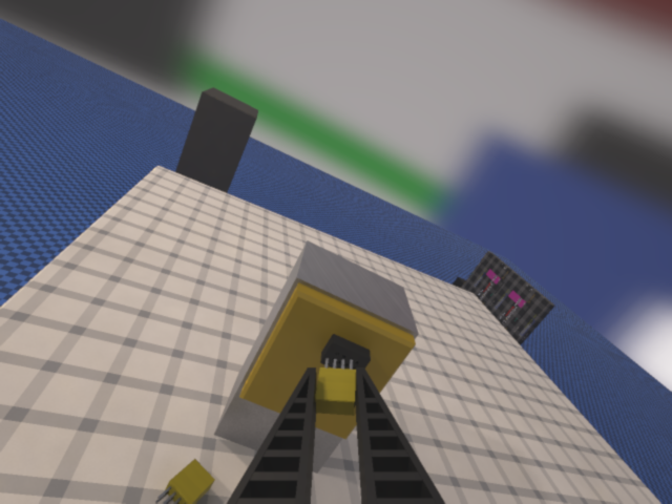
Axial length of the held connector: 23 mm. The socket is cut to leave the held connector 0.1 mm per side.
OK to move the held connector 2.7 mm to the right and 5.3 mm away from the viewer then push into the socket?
No. Swing the held connector's rear end 3° to the right and 6° toward the viewer, pivoting on its tip. Roll it 27° clockwise, as seen from its rear end. Then make that move, and push it straight in.

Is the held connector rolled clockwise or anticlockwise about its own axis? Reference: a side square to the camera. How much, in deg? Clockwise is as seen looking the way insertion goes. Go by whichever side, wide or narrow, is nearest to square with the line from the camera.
anticlockwise, 4°

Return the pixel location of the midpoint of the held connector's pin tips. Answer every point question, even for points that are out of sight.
(339, 363)

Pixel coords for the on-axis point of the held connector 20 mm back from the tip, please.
(335, 401)

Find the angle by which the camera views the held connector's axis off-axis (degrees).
46°

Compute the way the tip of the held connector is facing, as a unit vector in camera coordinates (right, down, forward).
[0.08, -0.47, 0.88]

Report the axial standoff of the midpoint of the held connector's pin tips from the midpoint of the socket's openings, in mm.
7.8 mm

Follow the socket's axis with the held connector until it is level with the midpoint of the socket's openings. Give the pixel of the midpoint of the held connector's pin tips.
(339, 351)

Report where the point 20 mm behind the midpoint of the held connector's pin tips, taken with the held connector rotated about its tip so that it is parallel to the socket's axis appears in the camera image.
(338, 397)

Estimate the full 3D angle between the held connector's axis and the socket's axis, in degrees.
7°
